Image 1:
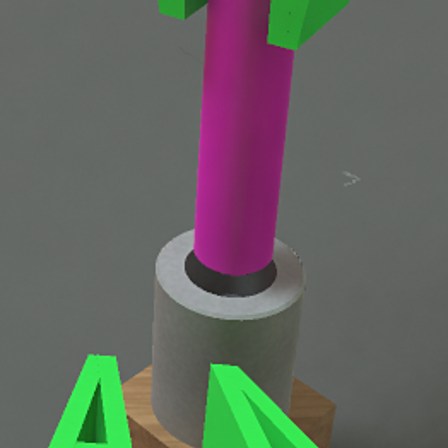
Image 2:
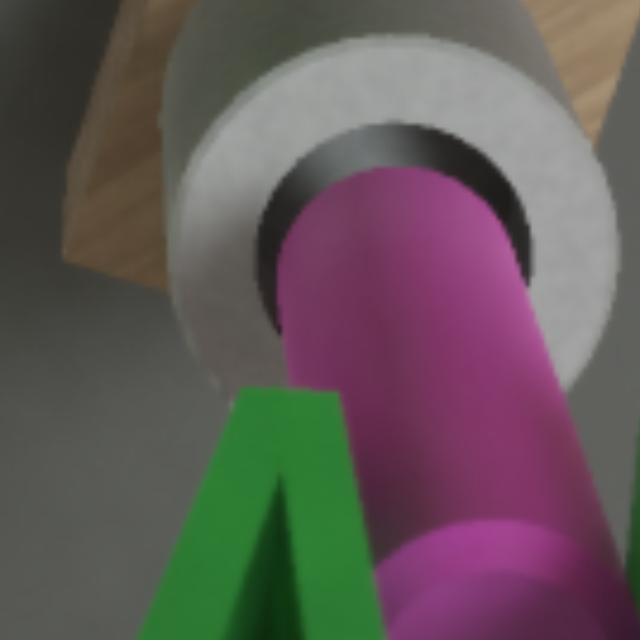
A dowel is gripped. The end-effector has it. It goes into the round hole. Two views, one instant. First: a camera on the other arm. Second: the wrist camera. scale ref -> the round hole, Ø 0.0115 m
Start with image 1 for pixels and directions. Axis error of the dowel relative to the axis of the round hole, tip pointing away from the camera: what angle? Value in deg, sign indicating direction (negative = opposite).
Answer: 0
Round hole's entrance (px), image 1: [230, 267]
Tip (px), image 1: [232, 256]
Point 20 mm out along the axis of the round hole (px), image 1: [241, 130]
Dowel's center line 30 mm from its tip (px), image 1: [250, 39]
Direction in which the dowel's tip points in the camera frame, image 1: [0.02, 0.85, 0.53]
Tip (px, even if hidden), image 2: [394, 274]
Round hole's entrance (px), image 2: [393, 258]
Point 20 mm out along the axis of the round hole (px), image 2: [433, 424]
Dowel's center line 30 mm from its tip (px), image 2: [461, 549]
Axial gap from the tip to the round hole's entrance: 0.002 m
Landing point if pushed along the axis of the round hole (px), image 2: [391, 262]
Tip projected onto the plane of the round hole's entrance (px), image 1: [231, 267]
